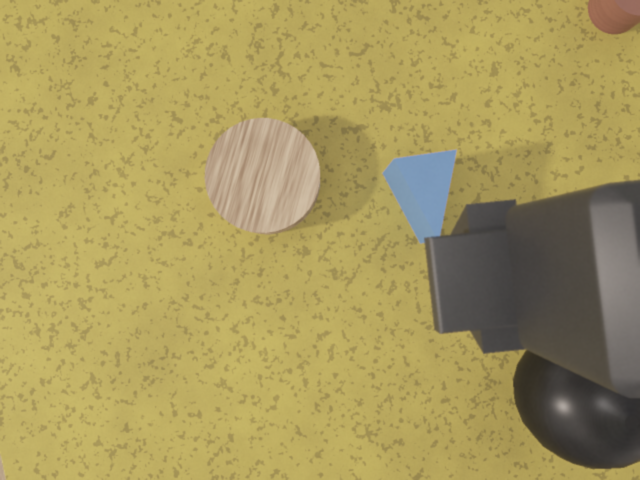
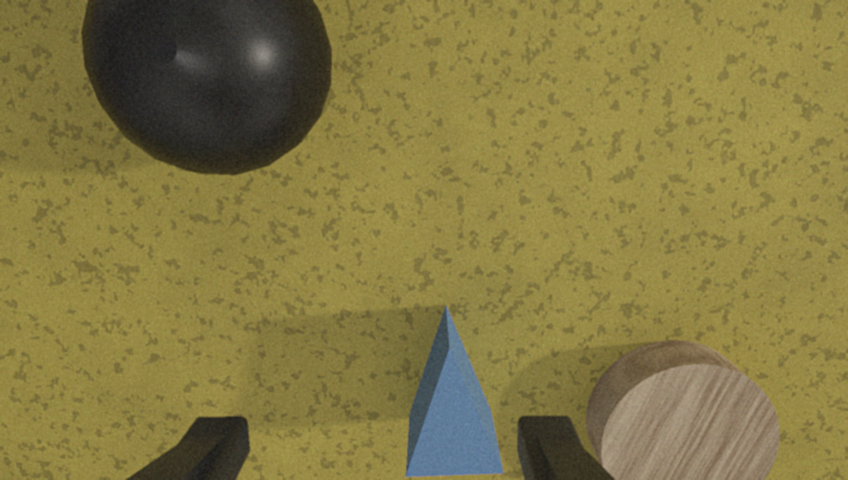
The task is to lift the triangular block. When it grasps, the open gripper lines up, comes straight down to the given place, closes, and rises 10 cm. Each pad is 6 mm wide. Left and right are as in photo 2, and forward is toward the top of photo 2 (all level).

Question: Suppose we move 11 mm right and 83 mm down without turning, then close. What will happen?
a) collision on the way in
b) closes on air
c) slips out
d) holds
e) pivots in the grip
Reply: b

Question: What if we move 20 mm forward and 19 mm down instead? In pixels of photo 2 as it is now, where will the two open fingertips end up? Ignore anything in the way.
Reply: (268, 313) and (507, 312)
